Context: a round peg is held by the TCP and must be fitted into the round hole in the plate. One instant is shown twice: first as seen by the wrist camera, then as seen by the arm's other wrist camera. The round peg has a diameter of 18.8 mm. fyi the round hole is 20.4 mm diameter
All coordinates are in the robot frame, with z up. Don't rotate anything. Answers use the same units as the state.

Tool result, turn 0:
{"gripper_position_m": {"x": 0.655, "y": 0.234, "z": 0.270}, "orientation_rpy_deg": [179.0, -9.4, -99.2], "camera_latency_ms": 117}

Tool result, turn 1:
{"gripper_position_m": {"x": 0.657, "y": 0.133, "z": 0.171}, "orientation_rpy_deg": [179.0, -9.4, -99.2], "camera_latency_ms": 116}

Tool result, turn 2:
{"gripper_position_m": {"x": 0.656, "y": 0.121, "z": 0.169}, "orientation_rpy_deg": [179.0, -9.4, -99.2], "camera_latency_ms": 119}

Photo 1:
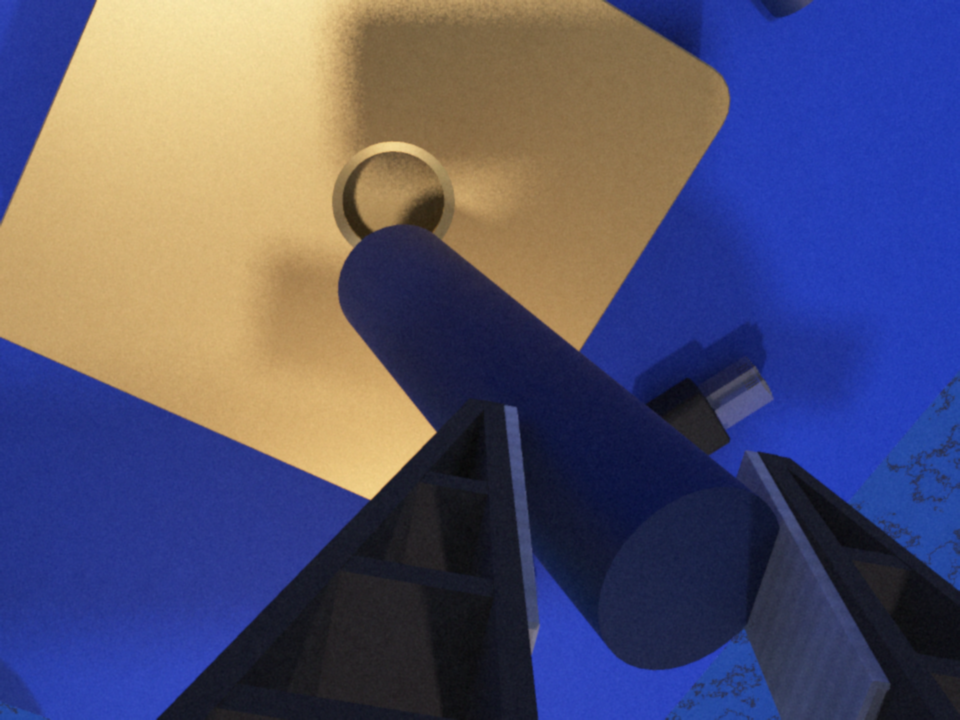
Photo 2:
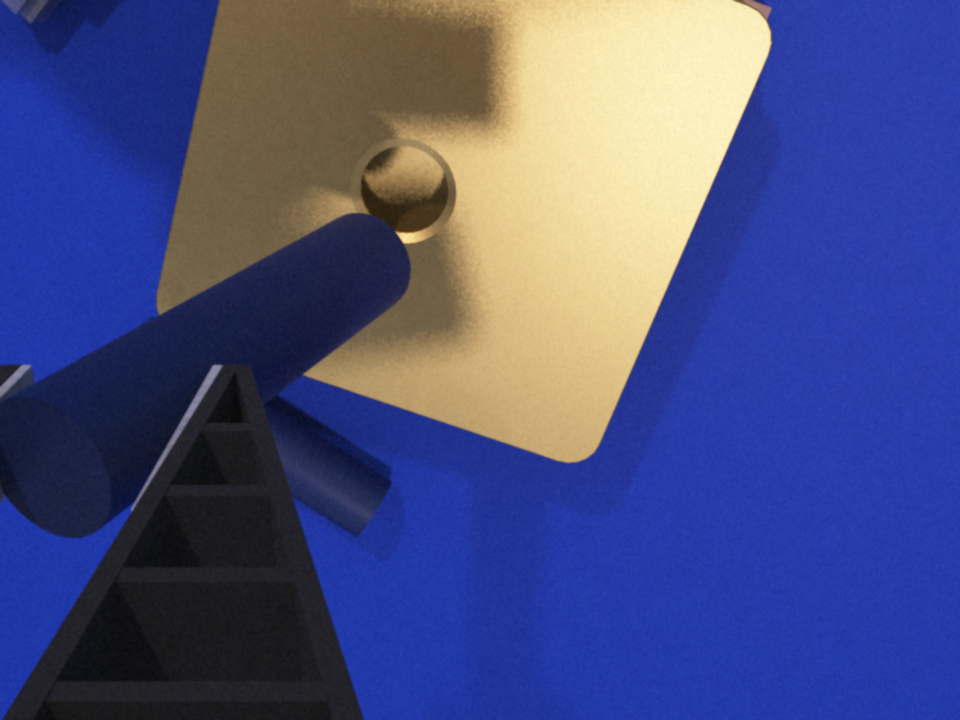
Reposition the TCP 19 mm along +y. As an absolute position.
{"x": 0.656, "y": 0.140, "z": 0.169}

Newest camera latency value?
119 ms
